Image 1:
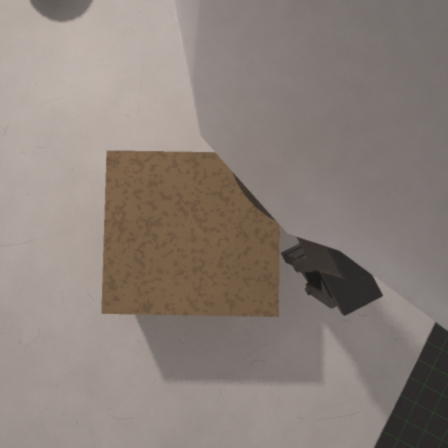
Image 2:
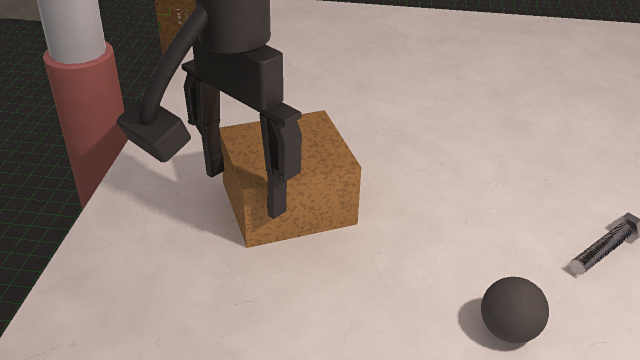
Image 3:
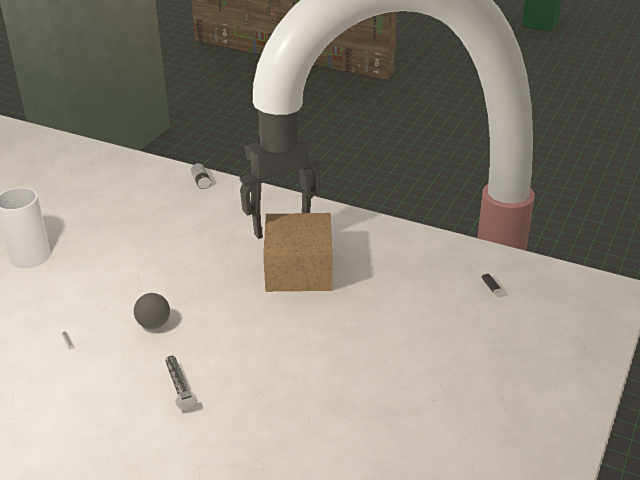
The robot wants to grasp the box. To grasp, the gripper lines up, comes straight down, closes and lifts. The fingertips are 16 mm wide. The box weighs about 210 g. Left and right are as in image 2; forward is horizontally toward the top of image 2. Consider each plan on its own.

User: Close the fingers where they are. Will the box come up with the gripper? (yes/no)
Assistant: no

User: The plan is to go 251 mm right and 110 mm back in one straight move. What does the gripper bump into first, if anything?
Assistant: The box
